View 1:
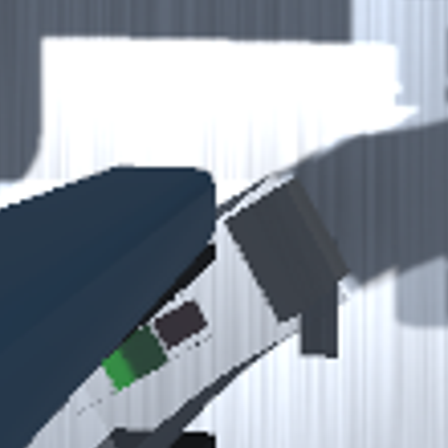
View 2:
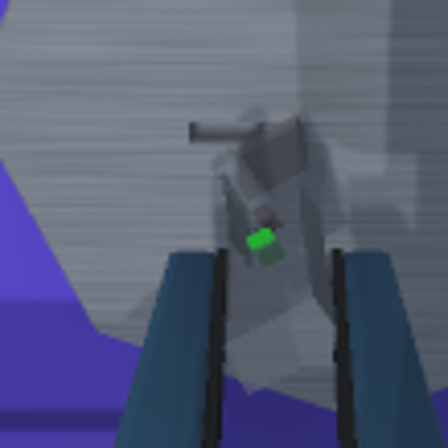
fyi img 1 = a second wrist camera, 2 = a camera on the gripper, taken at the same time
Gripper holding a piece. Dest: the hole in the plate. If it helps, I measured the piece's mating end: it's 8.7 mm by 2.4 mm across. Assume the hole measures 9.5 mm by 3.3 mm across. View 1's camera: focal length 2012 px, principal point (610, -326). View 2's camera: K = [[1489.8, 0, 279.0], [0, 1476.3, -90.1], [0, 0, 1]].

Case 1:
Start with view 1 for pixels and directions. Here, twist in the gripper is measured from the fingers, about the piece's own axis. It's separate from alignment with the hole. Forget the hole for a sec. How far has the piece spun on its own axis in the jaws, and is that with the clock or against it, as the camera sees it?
31.3 degrees against the clock
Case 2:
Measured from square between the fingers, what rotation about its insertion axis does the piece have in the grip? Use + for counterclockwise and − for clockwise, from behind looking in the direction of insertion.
31.3°
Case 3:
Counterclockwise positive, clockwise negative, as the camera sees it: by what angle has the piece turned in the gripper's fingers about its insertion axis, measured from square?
31.3°
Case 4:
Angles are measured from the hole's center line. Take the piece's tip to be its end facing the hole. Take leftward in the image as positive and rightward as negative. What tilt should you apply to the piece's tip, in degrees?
3.6°
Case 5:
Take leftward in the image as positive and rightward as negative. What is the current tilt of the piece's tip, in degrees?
-3.6°
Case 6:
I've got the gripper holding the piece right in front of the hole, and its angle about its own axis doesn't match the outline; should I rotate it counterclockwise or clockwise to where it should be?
Rotate it 31.3° clockwise.
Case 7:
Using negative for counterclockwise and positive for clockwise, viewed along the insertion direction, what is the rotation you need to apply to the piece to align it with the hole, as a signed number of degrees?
+31.3°
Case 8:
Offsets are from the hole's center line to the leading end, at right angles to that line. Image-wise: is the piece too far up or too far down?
Too far up
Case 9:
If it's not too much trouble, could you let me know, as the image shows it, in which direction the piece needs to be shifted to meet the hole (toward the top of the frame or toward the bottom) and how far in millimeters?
Toward the bottom of the frame, 5.7 mm
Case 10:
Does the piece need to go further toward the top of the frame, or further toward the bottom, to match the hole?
Further toward the bottom
